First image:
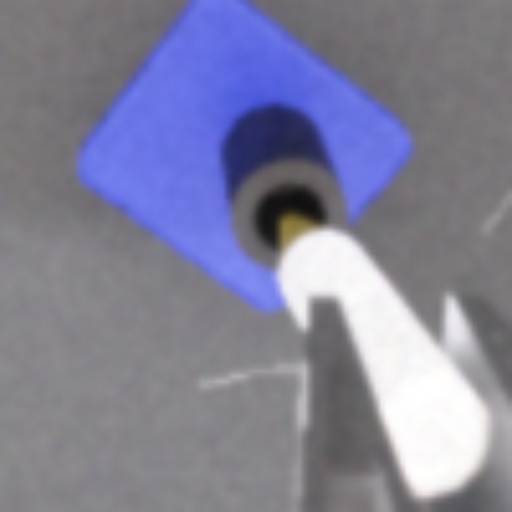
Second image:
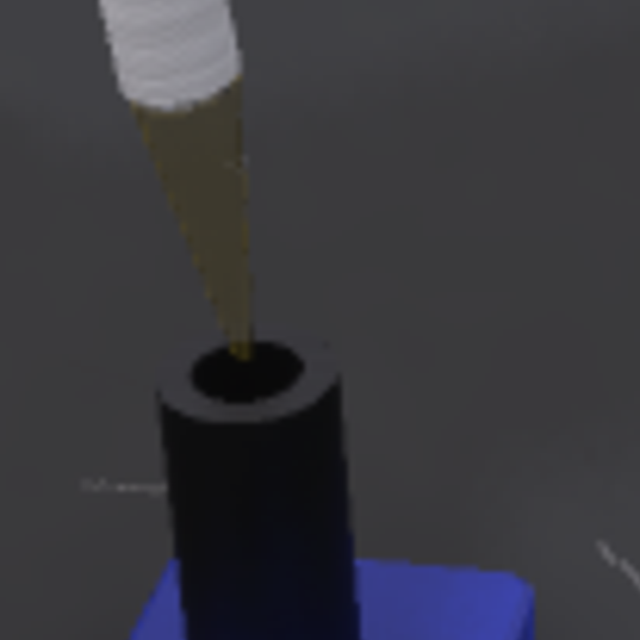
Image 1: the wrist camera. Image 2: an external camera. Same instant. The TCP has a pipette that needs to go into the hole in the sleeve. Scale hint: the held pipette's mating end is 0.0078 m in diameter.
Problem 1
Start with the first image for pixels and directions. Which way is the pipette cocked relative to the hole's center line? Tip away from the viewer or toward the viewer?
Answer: away
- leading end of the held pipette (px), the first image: [289, 221]
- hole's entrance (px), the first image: [289, 218]
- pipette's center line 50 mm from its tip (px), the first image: [375, 355]
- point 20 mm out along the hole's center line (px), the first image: [306, 278]
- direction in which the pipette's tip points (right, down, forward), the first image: [-0.03, -0.33, 0.94]
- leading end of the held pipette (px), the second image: [244, 354]
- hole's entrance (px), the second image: [247, 371]
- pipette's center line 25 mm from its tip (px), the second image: [176, 56]
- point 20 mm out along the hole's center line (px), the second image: [223, 136]
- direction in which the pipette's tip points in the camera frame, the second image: [0.13, 0.87, 0.48]
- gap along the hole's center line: 2 mm
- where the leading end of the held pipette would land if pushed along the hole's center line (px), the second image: [246, 373]
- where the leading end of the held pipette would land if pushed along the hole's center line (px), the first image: [288, 217]
